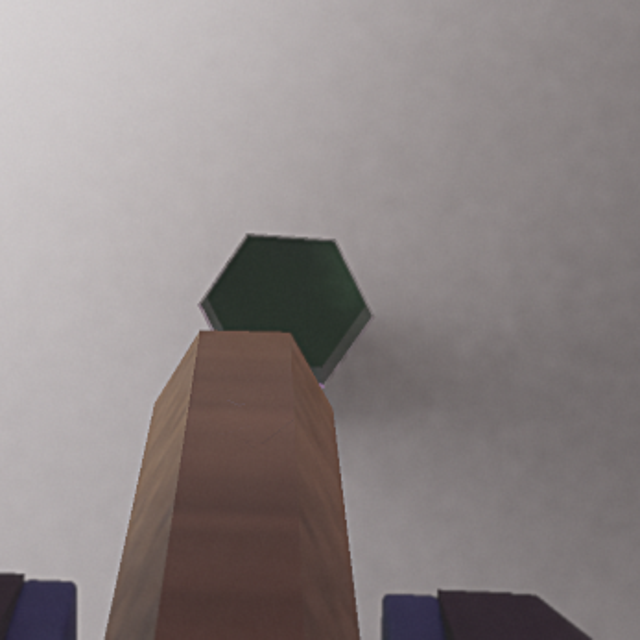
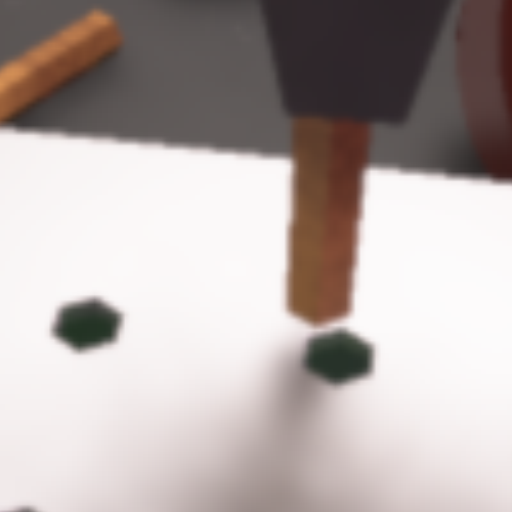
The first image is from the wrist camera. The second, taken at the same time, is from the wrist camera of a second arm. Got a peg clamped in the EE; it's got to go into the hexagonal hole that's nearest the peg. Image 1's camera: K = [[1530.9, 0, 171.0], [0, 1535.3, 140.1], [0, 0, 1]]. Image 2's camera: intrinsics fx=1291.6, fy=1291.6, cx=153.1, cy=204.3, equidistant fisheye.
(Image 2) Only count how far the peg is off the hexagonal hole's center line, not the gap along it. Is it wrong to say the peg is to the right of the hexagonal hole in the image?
Yes
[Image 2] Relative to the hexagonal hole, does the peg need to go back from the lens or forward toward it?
Forward toward the lens, 3 mm.
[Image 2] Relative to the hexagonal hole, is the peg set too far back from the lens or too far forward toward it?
Too far back from the lens, 3 mm.
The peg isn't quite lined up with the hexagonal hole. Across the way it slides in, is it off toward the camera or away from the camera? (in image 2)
away
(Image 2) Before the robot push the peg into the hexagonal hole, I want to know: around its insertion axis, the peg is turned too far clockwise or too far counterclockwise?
Too far counterclockwise
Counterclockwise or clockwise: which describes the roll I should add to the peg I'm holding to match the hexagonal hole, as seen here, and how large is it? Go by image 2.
Clockwise, 3°.
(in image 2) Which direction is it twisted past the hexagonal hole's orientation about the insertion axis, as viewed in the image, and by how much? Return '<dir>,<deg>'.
counterclockwise,3
